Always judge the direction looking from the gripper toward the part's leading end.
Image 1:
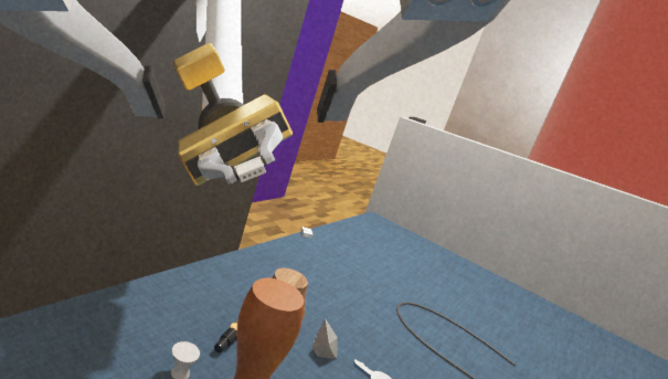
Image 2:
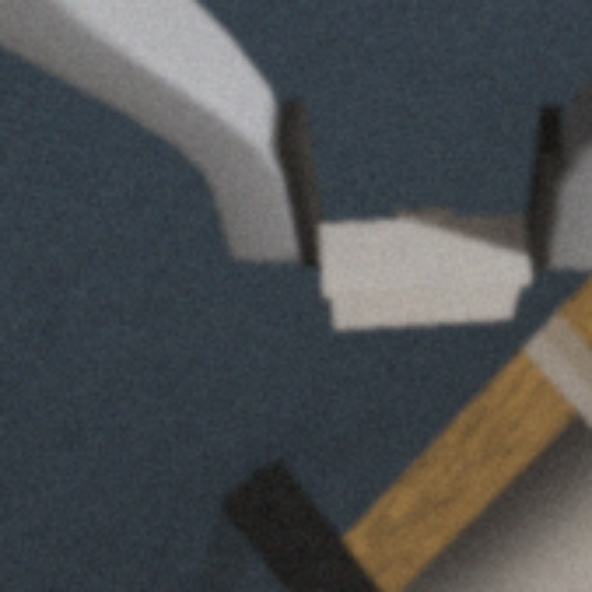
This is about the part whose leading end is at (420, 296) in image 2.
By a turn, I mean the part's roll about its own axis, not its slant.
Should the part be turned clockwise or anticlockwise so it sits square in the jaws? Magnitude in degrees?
Clockwise, 6°
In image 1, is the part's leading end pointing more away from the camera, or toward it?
Toward
